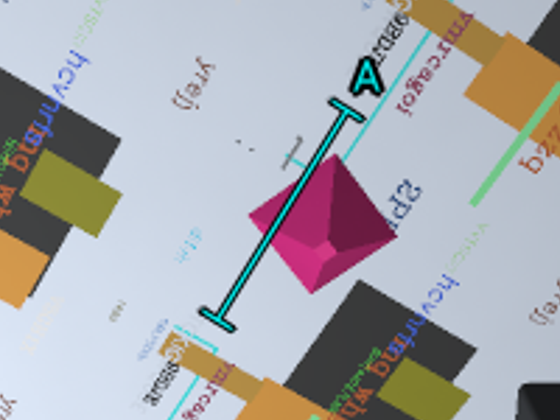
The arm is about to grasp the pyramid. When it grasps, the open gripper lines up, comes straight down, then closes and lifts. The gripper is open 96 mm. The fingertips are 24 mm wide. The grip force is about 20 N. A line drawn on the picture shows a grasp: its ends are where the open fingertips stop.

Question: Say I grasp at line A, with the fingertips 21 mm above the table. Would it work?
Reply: No
